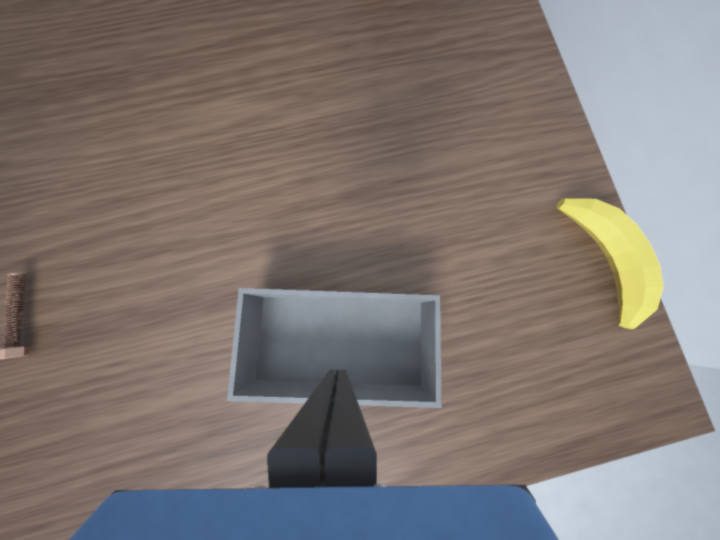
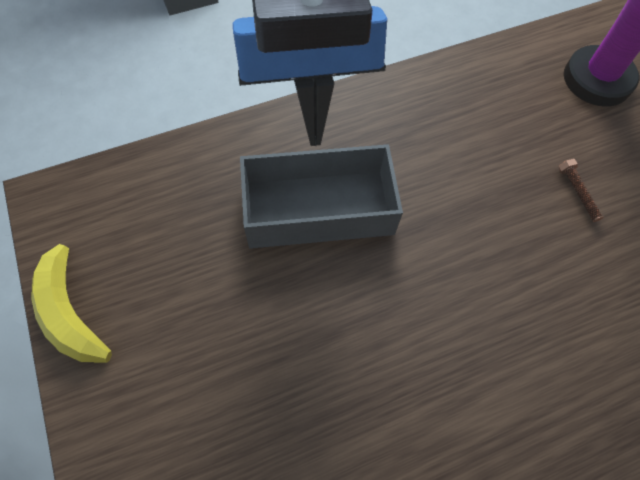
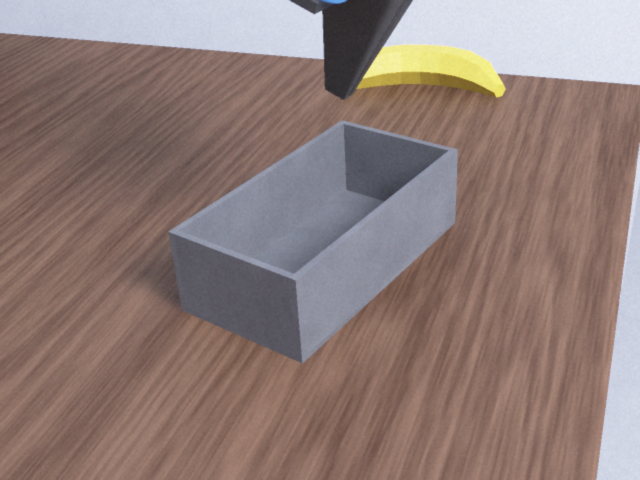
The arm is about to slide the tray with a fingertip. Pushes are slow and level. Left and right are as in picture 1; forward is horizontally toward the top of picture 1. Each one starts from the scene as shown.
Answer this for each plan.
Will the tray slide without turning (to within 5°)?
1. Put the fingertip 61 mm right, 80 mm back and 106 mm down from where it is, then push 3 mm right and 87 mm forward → No
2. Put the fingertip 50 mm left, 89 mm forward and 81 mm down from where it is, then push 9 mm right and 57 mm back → No
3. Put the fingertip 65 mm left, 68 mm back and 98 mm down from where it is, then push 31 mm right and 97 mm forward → No
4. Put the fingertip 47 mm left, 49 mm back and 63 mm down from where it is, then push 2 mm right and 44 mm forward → No
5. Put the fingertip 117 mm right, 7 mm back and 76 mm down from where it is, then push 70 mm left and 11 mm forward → Yes
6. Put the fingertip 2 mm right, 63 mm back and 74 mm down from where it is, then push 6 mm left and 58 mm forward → Yes
